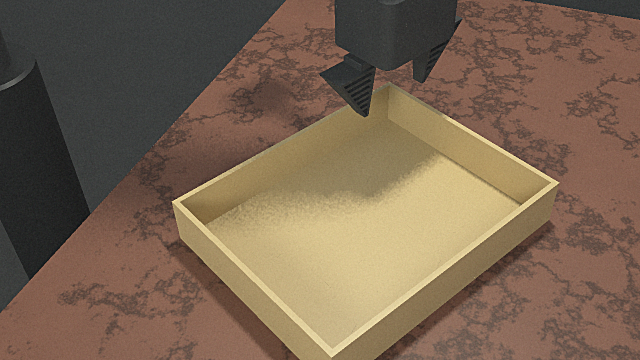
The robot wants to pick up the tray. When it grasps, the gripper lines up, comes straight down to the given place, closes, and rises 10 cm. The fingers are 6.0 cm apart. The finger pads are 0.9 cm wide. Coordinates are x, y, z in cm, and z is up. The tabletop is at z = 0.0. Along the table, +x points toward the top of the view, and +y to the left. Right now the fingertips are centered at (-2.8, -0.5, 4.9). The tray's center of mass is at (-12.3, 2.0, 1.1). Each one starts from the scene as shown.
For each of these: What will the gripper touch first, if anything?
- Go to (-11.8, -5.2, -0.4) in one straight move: The tray
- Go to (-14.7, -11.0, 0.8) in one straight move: The tray
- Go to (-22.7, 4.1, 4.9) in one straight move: Nothing
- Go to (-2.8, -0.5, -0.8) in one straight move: The tray
